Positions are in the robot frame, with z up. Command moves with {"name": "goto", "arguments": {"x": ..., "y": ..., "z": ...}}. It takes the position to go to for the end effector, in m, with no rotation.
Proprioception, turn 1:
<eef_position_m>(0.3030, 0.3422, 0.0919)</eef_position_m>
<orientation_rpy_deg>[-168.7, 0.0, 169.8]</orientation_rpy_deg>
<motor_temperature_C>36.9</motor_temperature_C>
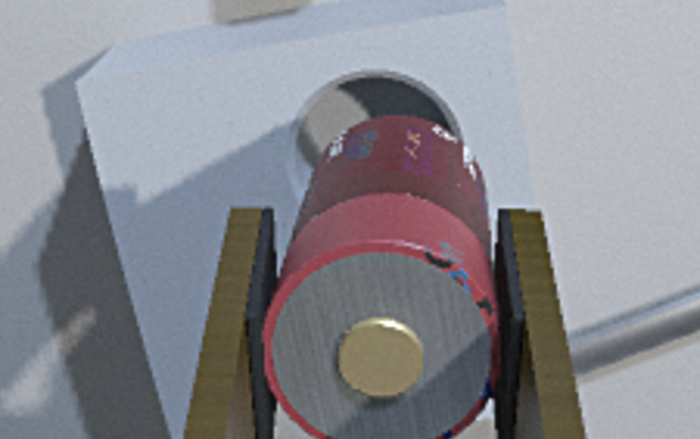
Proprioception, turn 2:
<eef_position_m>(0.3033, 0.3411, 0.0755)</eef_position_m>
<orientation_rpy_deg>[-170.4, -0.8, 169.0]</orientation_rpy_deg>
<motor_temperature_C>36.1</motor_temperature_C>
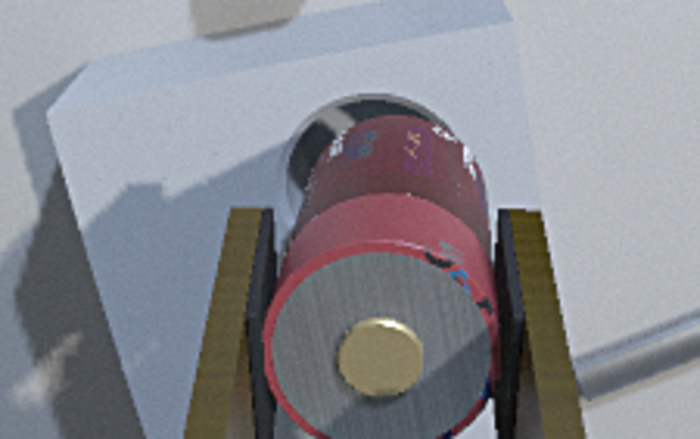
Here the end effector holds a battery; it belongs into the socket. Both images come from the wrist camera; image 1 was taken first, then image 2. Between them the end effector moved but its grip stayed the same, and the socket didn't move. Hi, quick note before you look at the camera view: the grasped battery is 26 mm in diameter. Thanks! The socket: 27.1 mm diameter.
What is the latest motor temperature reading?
36.1 C
